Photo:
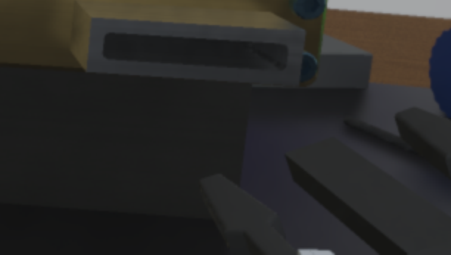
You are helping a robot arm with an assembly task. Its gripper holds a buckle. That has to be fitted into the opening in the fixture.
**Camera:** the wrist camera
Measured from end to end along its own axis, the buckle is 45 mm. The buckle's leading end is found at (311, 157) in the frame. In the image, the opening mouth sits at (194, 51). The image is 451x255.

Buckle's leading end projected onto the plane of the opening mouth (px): (181, 50)
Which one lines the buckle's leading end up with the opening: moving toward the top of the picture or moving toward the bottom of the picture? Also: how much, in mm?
0.2 mm down
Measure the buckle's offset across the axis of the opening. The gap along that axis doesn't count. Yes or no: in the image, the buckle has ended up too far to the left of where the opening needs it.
Yes
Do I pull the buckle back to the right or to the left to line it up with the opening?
right
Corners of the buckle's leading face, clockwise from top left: (197, 180), (418, 105), (426, 133), (206, 207)
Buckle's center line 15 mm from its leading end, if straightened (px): (384, 217)
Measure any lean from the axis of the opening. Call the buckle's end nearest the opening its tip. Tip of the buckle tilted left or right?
Left
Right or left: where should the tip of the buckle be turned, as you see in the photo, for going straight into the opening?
right
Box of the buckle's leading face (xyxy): [197, 105, 426, 207]
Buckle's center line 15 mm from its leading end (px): (388, 216)
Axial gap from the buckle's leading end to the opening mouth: 45.6 mm
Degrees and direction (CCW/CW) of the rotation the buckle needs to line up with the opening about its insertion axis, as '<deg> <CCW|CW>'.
24 CW
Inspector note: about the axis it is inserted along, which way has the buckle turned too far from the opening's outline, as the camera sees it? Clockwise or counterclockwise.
counterclockwise
